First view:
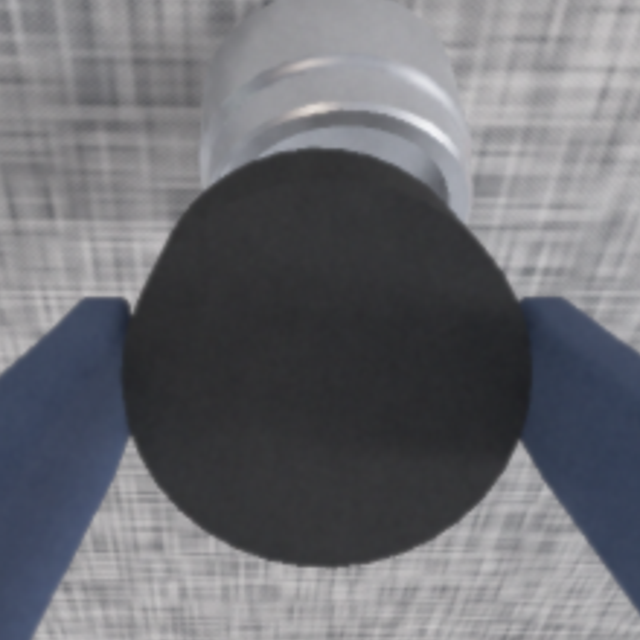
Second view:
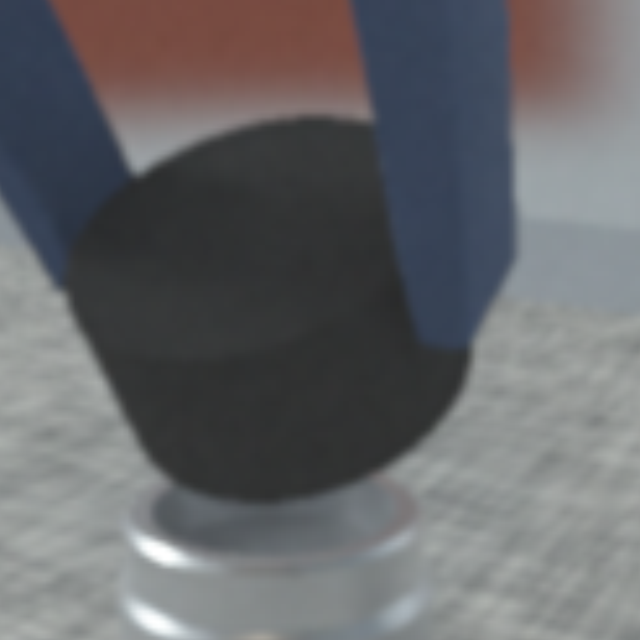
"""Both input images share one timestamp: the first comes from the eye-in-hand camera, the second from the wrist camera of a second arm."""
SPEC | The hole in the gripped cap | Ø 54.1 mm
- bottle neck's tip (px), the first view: (339, 213)
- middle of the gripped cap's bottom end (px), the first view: (317, 312)
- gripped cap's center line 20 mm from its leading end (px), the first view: (323, 354)
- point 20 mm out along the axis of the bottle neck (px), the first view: (347, 288)
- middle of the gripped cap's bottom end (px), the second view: (298, 368)
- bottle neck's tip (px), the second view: (273, 505)
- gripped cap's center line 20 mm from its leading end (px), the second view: (265, 276)
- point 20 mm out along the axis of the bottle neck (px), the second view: (270, 395)
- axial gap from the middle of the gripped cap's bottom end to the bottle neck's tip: 25.6 mm
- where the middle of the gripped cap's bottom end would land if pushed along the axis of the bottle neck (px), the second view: (300, 511)
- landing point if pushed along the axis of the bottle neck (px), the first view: (311, 213)
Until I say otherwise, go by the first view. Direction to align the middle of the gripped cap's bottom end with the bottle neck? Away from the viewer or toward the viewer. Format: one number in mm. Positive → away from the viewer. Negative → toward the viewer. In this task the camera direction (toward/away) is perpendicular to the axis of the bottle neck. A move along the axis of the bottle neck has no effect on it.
0.6
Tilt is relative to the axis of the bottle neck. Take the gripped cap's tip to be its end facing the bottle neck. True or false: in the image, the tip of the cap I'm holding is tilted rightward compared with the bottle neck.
False
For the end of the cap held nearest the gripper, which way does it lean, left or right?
right
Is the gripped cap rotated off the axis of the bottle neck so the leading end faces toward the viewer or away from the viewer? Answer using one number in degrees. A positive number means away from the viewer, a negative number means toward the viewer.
30
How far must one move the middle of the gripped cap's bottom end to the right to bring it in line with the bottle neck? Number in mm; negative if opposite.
5.6
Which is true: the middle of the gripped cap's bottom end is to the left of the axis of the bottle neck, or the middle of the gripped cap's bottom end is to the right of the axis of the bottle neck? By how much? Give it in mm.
5.6 mm left
